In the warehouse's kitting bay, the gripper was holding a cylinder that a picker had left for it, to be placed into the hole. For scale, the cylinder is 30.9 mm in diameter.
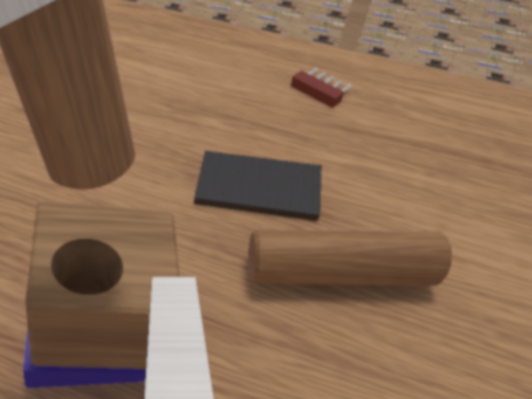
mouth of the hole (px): (87, 265)
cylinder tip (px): (92, 165)
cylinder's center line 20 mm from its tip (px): (77, 112)
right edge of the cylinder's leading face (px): (130, 159)
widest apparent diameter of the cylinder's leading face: 77 px
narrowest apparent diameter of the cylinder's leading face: 43 px
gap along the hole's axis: 5.42 cm
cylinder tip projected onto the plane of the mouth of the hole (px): (84, 262)
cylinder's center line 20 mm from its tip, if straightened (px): (96, 116)
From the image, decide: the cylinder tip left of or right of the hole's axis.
left
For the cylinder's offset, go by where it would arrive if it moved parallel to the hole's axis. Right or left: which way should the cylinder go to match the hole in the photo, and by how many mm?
Right, 1.2 mm
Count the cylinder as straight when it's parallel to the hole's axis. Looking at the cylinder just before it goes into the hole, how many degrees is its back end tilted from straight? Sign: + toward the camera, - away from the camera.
-6°
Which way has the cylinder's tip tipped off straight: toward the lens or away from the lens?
Toward the lens, by 6°.
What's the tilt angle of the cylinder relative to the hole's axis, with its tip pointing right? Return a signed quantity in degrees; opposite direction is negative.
18
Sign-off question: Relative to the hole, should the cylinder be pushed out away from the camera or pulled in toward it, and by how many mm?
In toward the camera, 1.4 mm
